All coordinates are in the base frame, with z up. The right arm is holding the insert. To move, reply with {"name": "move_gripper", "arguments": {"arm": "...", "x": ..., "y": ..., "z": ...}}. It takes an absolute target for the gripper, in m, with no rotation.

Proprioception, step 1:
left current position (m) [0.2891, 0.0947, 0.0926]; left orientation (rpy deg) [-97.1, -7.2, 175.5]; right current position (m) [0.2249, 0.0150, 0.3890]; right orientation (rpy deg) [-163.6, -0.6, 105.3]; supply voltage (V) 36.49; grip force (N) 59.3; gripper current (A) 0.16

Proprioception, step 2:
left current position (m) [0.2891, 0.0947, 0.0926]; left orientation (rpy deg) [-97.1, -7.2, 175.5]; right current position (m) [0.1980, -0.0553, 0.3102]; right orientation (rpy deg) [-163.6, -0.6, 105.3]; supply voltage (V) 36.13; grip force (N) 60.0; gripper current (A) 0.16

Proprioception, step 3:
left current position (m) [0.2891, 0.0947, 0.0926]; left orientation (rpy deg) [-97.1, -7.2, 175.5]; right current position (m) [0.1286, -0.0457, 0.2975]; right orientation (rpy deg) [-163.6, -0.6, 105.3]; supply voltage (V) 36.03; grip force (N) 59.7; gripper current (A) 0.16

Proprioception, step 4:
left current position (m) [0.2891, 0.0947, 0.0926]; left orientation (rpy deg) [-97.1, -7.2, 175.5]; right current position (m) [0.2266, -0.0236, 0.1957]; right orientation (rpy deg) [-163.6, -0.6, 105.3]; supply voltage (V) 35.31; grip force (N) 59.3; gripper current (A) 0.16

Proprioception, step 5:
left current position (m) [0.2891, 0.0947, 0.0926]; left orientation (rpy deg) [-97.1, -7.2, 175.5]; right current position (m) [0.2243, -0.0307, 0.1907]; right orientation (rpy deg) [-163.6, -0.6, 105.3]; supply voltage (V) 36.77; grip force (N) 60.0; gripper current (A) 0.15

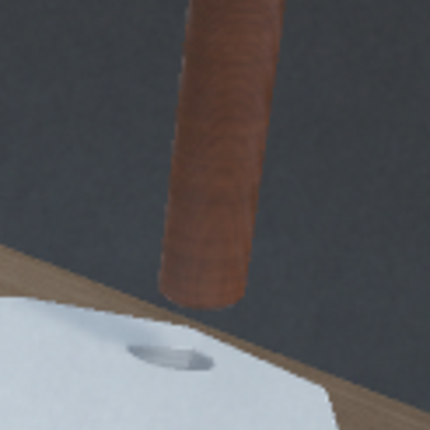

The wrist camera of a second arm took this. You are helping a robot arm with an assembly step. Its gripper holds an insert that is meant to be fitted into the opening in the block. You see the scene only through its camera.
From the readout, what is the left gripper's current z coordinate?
0.0926
